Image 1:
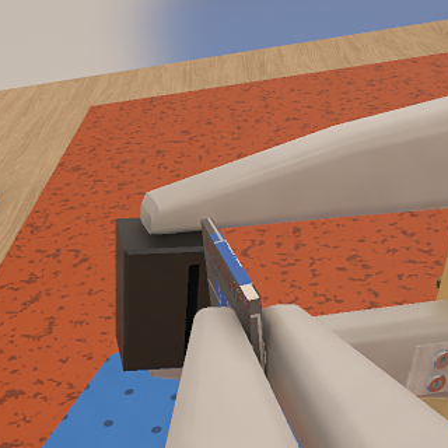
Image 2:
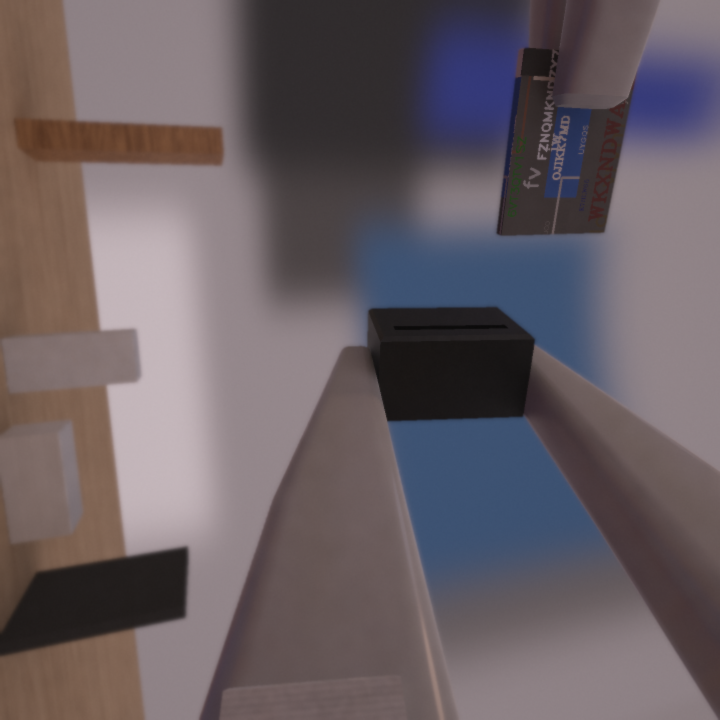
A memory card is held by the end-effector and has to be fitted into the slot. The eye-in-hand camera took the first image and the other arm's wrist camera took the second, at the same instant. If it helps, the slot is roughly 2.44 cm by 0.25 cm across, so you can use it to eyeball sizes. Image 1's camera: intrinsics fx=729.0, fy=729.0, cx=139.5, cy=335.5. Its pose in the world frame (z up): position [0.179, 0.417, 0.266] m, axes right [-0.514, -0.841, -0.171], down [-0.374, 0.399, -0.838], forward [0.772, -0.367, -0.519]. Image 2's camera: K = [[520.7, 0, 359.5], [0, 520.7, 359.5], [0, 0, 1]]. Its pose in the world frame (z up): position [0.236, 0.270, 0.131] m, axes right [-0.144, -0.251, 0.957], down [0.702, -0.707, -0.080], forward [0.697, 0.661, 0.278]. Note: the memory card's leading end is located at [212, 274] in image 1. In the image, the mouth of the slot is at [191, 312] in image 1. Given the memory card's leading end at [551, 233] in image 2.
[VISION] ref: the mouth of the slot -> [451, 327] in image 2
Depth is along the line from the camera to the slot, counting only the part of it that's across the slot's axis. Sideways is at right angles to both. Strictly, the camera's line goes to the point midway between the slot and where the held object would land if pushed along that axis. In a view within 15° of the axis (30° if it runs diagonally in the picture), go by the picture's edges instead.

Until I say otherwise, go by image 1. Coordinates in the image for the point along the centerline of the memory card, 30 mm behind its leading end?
[256, 356]
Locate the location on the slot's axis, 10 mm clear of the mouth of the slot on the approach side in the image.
[200, 334]
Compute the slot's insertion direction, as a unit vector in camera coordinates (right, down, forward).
[-0.14, -0.51, 0.85]
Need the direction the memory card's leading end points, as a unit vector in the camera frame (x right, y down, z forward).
[-0.15, -0.51, 0.85]
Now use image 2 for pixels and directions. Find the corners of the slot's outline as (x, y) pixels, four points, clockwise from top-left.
[393, 326], [504, 324], [508, 328], [395, 330]
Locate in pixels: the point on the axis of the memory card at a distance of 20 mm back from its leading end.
[568, 126]
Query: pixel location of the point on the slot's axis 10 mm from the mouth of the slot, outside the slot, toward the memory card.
[455, 281]
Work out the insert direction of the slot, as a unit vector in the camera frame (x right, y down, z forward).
[-0.02, 0.93, 0.38]
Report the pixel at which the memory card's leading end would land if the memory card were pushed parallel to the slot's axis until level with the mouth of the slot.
[537, 324]
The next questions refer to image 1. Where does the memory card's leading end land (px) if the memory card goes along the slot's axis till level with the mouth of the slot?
[192, 235]
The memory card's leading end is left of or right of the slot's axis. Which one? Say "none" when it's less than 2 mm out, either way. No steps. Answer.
Right
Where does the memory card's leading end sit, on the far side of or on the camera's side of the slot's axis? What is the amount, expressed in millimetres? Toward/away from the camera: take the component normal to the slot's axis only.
Camera's side, 17.9 mm
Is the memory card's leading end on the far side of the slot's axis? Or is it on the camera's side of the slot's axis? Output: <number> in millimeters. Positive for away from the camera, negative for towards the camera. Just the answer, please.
-17.9
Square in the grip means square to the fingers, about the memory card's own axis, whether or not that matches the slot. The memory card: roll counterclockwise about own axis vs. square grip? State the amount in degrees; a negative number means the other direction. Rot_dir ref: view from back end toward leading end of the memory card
10
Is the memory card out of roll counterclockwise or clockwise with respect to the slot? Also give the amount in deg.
Counterclockwise, 10°
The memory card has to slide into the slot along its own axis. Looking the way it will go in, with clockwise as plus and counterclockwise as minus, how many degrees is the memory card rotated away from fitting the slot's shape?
-10°
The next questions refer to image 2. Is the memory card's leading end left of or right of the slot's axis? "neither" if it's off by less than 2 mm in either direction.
Right
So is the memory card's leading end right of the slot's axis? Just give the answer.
Yes
